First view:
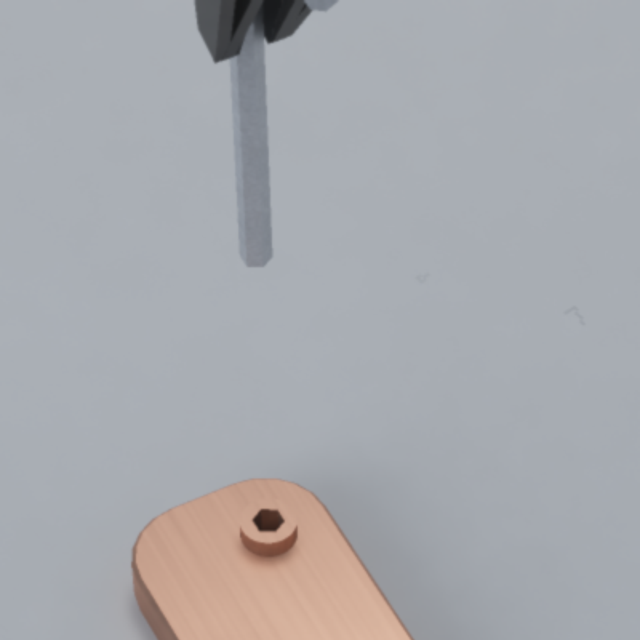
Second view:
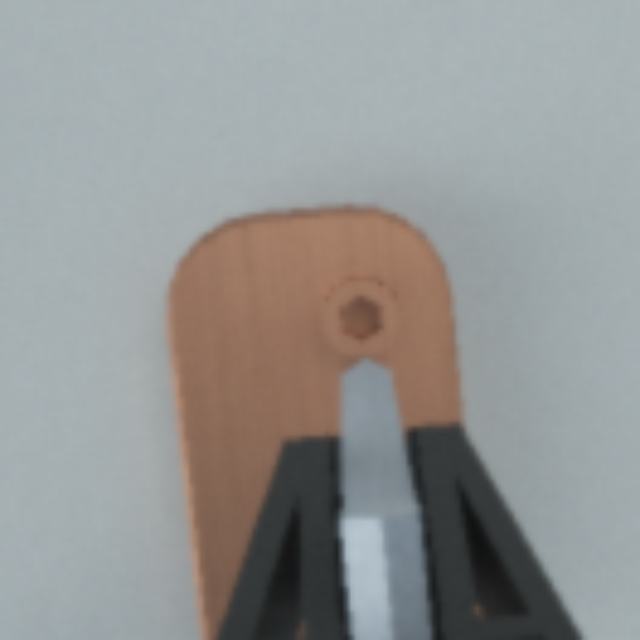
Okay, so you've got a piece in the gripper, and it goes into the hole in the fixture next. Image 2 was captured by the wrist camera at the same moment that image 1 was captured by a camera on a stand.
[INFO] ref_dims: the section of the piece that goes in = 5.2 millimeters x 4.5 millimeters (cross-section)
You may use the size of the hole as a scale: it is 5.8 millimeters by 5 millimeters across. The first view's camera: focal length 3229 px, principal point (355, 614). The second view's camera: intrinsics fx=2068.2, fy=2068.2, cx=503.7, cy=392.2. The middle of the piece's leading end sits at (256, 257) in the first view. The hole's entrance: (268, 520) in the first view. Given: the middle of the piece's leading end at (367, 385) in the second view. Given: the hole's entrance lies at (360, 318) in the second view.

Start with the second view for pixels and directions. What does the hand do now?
It's lined up and straight, so slide it straight in.
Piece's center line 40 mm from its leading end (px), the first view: (247, 68)
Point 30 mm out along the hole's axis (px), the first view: (263, 406)
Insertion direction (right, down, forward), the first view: [0.01, 0.60, 0.80]
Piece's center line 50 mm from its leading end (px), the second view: (376, 480)
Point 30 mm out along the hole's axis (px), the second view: (363, 345)
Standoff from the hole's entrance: 65.1 mm
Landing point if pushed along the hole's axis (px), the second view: (360, 317)
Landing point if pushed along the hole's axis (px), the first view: (268, 520)
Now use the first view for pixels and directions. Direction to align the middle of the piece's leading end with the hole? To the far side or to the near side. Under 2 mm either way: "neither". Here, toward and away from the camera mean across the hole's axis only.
neither
